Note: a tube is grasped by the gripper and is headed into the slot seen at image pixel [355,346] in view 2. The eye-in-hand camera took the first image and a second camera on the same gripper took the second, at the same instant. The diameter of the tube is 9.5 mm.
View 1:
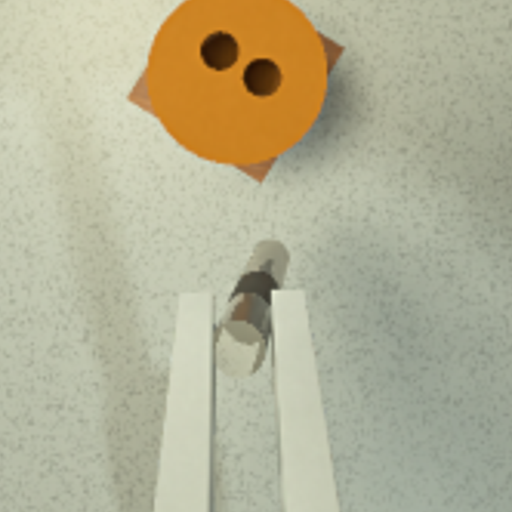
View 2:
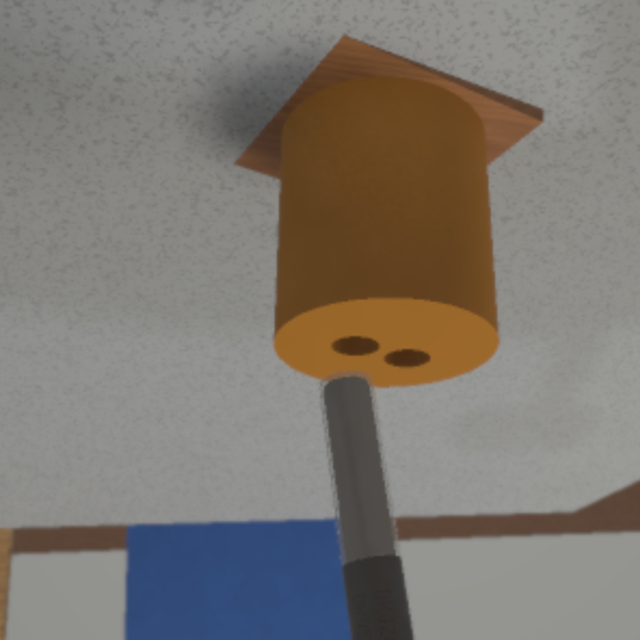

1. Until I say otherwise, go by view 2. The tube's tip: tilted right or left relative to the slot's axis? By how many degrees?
Left, 7.9°
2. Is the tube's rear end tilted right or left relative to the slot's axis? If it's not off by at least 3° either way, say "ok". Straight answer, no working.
Right
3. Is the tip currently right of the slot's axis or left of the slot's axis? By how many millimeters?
Left, 2 mm
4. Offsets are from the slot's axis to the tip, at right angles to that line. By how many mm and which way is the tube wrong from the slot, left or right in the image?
2 mm left
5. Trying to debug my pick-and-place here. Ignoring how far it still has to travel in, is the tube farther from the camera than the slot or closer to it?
Closer
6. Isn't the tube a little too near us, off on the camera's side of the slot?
Yes
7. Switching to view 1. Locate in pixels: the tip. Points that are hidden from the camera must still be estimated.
(270, 257)
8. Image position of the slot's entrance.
(262, 77)
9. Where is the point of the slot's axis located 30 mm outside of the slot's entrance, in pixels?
(267, 78)
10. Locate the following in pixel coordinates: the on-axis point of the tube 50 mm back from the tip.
(246, 323)
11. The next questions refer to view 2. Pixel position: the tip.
(345, 380)
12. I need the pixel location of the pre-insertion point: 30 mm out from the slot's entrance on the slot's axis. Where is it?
(355, 474)
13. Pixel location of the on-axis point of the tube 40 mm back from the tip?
(379, 616)
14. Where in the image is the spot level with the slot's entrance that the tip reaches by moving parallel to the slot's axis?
(345, 250)
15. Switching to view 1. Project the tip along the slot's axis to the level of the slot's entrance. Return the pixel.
(266, 235)
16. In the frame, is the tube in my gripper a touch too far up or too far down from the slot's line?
down
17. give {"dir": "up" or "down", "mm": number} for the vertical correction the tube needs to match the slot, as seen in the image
{"dir": "up", "mm": 44}
